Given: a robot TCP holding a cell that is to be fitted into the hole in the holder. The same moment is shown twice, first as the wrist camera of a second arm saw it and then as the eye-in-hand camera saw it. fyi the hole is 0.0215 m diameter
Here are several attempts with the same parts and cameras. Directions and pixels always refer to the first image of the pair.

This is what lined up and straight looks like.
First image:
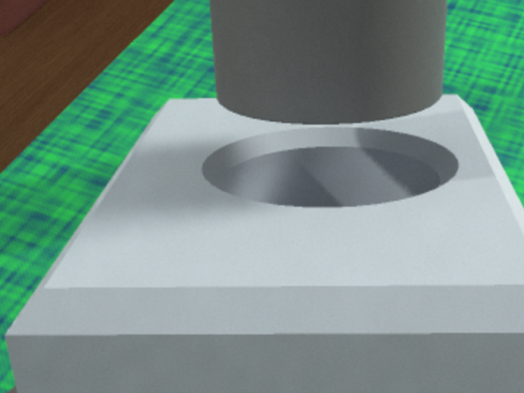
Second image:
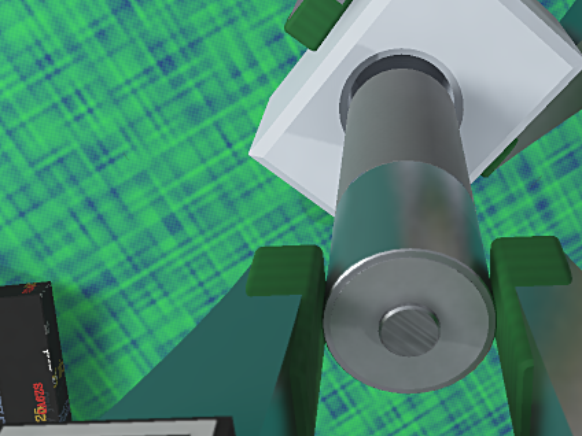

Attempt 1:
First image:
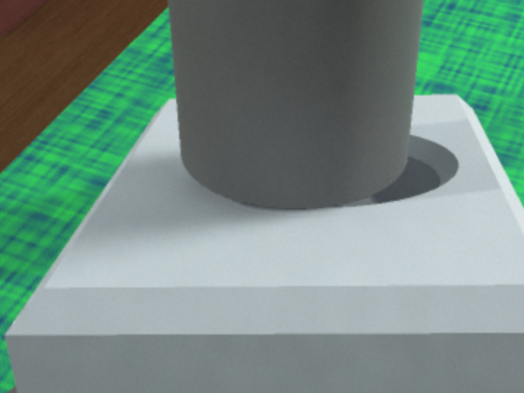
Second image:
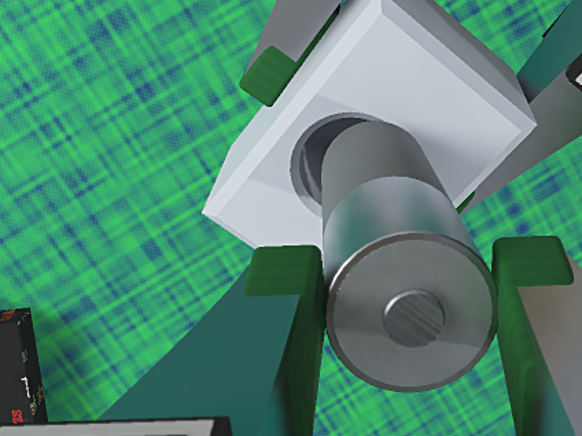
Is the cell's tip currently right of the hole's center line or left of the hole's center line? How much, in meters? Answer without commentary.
left, 0.0033 m

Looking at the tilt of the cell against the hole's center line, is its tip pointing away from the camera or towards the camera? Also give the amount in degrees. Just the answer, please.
away, 11°
